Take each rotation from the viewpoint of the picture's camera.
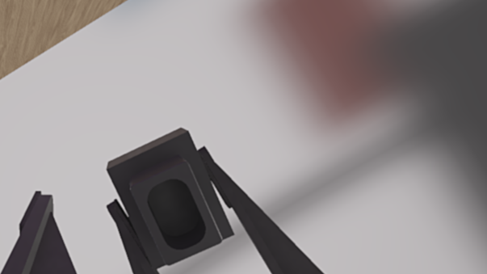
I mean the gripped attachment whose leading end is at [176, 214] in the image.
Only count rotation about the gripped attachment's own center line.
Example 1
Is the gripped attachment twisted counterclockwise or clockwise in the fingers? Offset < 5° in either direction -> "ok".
clockwise
